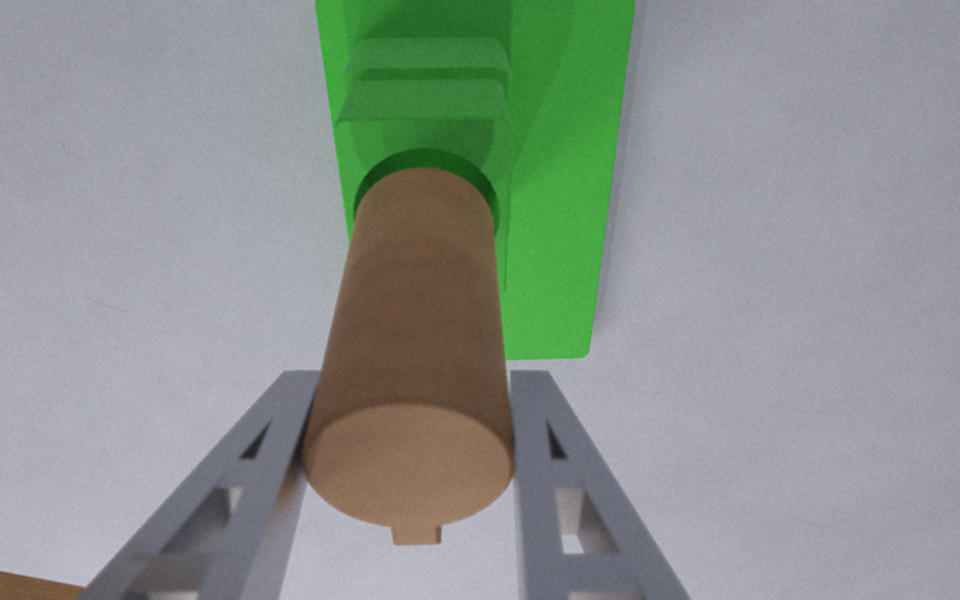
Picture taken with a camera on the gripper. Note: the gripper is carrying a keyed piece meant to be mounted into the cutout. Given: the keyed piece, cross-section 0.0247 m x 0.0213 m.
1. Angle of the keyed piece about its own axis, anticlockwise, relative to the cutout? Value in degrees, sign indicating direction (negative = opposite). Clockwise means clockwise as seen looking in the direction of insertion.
-0.3

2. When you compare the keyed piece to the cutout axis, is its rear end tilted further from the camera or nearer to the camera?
further

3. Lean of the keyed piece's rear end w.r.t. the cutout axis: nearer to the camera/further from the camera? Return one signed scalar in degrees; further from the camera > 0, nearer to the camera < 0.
2.8

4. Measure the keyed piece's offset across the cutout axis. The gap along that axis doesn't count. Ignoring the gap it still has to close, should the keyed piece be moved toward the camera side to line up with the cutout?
No

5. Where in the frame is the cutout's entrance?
(427, 217)

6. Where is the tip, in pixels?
(425, 228)

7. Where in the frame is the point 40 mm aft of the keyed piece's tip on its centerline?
(412, 430)

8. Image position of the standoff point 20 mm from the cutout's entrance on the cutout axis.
(422, 286)

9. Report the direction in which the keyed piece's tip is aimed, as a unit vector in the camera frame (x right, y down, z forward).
[-0.03, -0.63, 0.78]

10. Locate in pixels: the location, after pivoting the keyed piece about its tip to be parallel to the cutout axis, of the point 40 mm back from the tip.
(412, 418)

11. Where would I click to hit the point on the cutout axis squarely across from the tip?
(425, 238)

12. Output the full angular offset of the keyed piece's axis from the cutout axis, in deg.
2.8°
